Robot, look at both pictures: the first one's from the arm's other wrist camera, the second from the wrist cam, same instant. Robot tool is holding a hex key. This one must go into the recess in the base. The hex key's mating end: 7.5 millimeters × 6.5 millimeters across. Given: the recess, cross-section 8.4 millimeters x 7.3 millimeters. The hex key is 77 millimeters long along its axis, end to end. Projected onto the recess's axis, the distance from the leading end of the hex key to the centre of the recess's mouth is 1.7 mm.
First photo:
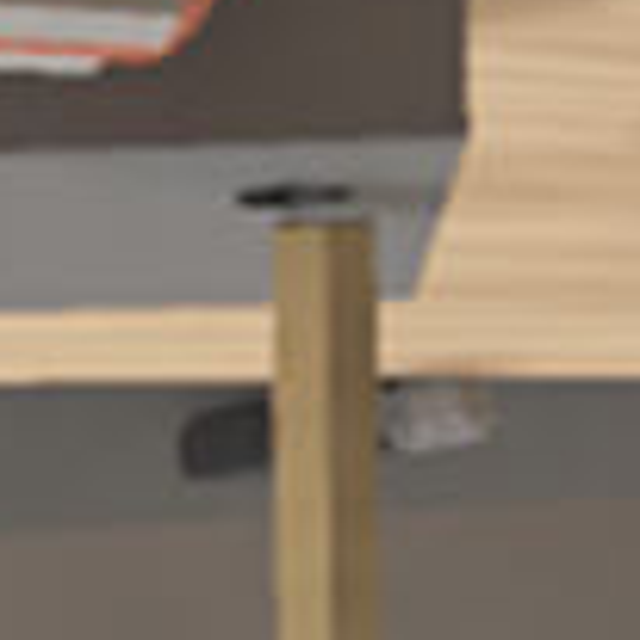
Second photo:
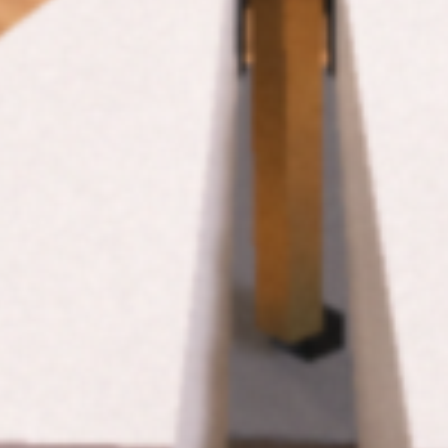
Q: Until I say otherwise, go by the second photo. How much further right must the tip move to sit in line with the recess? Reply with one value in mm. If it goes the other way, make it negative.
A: 1.9

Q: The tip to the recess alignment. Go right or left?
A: Right

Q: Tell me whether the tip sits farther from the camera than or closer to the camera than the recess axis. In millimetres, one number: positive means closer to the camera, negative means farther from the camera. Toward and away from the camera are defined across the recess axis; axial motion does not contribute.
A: 0.2

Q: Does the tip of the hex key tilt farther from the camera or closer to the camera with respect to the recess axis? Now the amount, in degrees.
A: Closer, 8°

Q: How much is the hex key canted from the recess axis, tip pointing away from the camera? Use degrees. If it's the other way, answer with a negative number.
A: -8

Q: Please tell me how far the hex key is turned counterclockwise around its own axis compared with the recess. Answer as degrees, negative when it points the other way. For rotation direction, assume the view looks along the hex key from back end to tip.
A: 2

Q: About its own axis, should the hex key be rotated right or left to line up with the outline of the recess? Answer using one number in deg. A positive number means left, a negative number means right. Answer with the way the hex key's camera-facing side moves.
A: 2
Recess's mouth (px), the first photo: (293, 197)
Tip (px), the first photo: (324, 221)
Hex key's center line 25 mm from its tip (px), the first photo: (329, 612)
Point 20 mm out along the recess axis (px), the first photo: (298, 510)
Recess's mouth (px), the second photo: (308, 329)
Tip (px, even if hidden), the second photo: (289, 319)
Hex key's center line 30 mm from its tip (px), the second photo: (285, 70)
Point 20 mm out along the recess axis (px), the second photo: (307, 188)
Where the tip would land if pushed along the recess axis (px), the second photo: (289, 330)
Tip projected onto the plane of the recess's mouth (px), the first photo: (323, 195)

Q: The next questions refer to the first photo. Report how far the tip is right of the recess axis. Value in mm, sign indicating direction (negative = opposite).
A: 1.9
